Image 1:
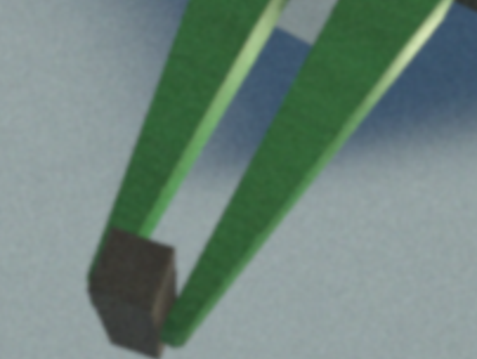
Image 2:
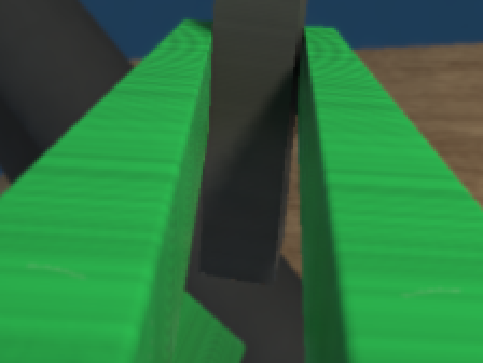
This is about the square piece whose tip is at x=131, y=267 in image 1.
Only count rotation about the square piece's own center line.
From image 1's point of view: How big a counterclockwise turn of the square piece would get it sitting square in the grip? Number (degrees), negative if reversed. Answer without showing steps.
-8.4

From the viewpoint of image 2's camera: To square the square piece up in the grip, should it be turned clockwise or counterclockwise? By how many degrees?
Counterclockwise, 8.4°

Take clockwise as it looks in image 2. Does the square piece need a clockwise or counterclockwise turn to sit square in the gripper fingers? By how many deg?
Counterclockwise, 8.4°

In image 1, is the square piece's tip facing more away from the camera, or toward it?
Toward
